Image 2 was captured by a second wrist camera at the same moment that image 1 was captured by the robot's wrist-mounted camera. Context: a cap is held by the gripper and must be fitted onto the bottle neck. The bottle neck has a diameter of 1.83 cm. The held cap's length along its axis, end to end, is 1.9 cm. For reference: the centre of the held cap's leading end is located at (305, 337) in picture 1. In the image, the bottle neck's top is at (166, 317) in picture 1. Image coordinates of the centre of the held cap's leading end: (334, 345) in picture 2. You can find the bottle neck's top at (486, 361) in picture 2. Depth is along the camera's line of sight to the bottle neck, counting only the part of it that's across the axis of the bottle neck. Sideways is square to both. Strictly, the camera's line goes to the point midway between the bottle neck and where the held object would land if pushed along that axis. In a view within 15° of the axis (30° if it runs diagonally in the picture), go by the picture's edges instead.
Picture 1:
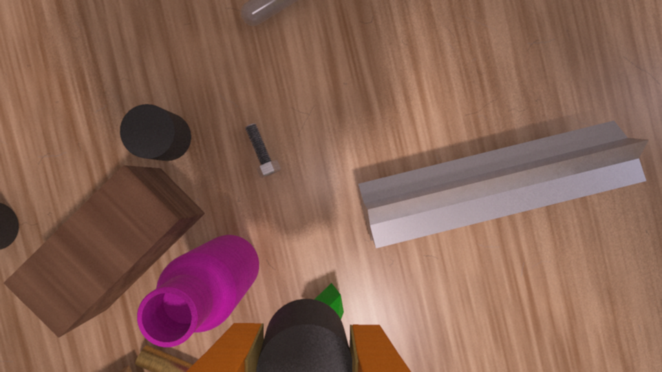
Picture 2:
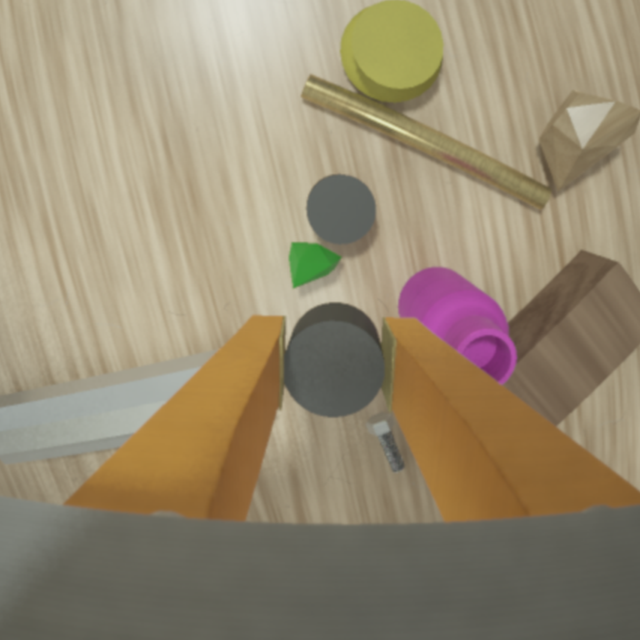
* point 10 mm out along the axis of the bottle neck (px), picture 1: (150, 331)
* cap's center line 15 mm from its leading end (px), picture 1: (305, 363)
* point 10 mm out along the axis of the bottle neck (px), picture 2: (496, 373)
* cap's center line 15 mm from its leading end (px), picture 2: (333, 364)
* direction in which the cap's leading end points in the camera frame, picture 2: [0.09, -0.18, 0.98]
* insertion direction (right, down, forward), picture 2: [0.03, -0.18, 0.98]
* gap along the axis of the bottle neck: 0.002 m
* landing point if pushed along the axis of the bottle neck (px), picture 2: (334, 343)
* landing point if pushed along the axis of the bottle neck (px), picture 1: (305, 335)
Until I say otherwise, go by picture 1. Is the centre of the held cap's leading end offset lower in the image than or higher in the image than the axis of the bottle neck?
lower
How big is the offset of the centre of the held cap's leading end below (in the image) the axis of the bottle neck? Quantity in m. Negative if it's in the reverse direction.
0.005
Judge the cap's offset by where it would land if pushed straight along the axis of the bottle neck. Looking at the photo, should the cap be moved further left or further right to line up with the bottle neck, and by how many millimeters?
Further left, 42 mm
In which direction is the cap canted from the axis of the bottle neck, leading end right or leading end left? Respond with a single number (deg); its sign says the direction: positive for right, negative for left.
-3.5
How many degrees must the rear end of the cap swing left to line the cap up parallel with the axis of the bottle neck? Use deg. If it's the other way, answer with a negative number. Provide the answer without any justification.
3.5
